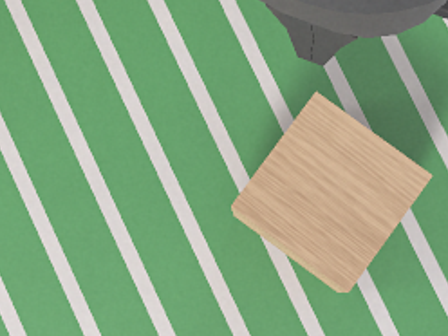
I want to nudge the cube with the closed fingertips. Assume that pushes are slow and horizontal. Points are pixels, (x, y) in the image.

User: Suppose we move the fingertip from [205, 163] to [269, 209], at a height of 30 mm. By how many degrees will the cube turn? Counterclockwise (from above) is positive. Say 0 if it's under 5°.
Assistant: 19
